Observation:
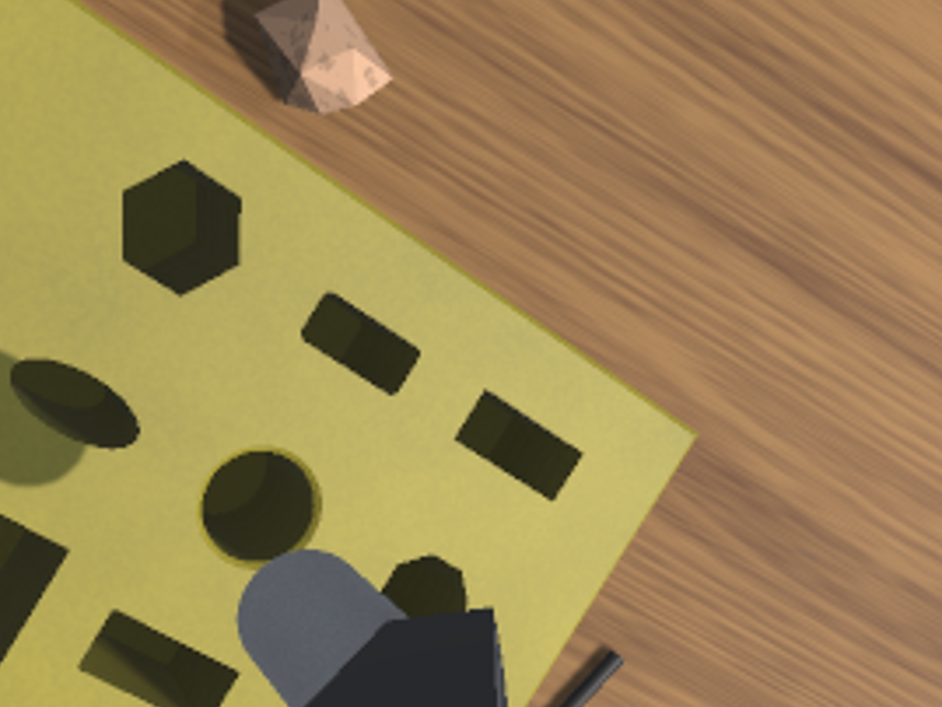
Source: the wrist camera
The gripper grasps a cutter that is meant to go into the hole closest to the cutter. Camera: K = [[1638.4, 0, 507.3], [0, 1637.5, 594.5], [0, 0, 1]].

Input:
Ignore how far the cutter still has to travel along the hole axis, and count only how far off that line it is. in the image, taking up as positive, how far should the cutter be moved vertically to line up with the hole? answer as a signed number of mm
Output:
-1.2 mm
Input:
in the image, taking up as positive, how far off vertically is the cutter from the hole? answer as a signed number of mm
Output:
+1.2 mm
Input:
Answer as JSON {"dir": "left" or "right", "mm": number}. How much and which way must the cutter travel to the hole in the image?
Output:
{"dir": "right", "mm": 6.2}
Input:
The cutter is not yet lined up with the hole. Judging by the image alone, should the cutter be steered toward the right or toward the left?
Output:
Toward the right
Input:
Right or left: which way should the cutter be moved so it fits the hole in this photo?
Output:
right
